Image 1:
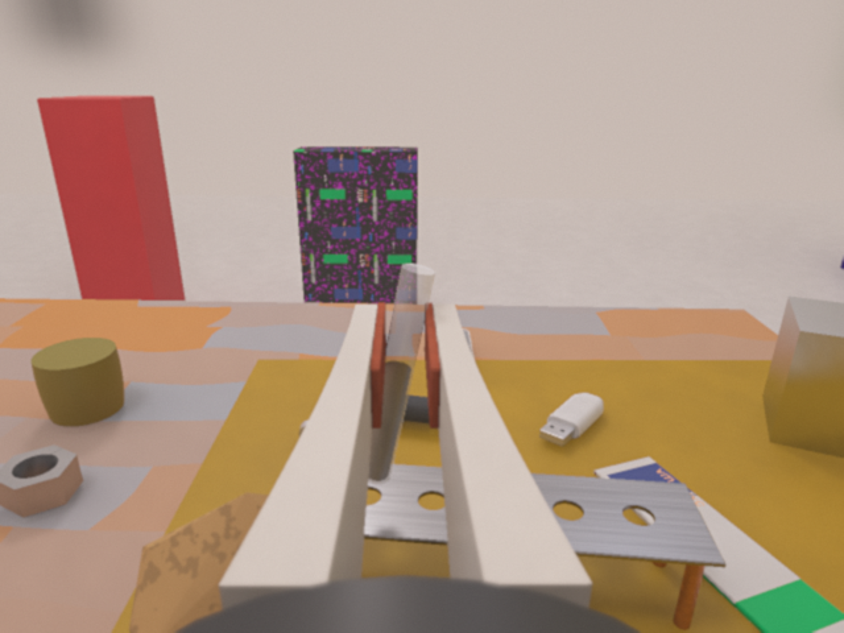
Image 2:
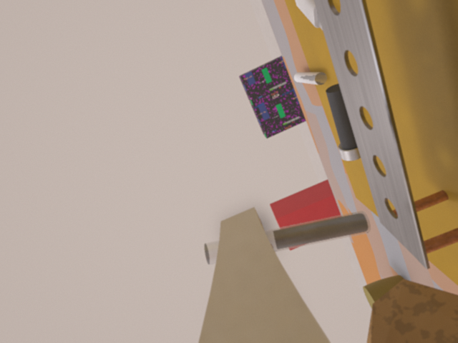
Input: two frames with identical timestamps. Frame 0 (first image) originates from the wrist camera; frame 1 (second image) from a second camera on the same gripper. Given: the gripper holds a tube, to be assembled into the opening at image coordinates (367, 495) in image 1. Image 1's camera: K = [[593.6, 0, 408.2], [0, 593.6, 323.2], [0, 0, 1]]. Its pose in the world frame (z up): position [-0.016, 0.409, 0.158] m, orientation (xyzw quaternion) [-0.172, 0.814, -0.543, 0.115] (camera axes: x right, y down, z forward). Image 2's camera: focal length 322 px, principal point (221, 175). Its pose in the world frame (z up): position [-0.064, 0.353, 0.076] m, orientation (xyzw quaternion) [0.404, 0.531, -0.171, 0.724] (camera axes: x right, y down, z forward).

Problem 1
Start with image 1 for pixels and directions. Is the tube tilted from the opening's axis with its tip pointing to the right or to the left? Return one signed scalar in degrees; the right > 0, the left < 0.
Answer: -11
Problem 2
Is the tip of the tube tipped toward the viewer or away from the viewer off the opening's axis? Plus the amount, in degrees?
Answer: toward, 1 degree
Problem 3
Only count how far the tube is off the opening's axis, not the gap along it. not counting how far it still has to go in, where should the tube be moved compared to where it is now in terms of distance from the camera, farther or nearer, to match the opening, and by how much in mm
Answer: farther, 8.0 mm
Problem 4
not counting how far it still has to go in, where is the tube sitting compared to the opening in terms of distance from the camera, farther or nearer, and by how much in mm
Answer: nearer, 8.0 mm
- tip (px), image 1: (375, 476)
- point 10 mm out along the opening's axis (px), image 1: (366, 470)
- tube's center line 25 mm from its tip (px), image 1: (390, 405)
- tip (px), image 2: (366, 221)
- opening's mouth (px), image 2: (391, 208)
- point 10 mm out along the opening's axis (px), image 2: (368, 217)
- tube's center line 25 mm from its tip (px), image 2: (305, 233)
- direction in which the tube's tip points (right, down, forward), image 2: [0.97, -0.22, -0.09]
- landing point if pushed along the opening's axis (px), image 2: (398, 208)
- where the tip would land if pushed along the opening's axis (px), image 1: (376, 511)
